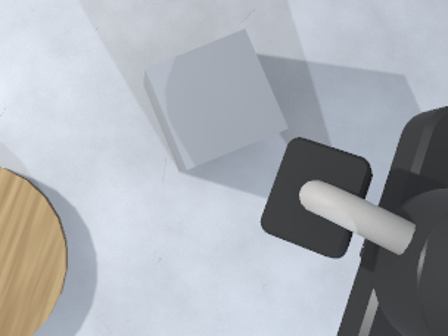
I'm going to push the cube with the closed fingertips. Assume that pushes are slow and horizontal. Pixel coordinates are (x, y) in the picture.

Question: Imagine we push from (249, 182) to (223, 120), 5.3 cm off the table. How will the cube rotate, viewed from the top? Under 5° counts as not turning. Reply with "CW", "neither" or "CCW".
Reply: neither
